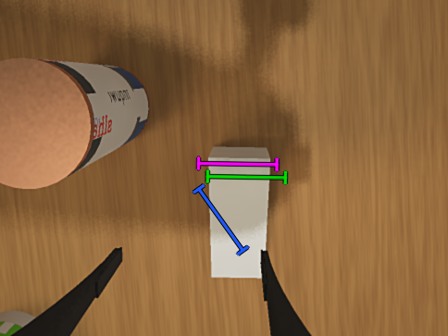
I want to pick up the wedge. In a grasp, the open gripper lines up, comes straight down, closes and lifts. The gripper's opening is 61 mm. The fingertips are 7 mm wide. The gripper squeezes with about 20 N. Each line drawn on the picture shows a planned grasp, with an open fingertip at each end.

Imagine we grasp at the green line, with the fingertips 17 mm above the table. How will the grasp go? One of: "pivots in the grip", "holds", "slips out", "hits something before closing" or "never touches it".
holds
